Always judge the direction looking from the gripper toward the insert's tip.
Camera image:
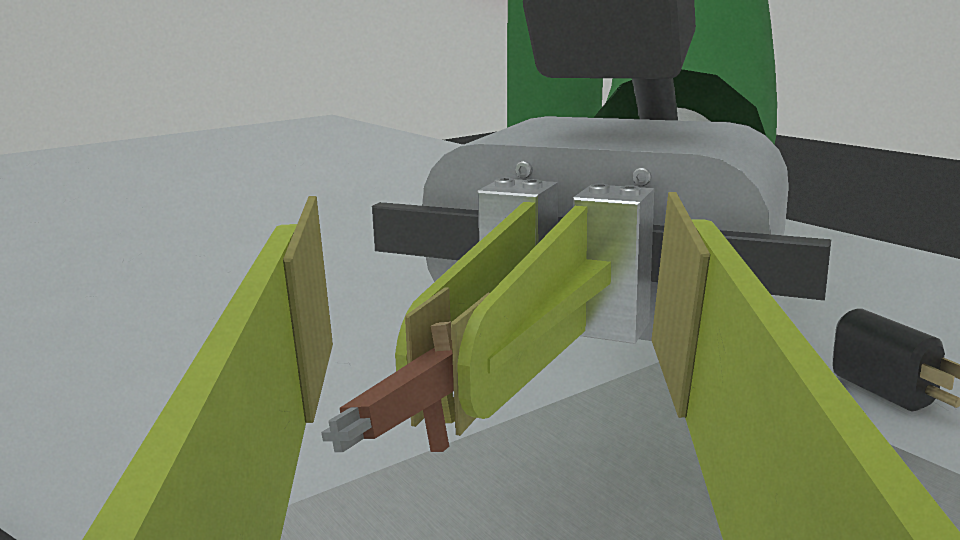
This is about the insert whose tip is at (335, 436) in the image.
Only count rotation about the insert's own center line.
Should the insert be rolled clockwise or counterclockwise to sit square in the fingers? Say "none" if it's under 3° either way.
counterclockwise
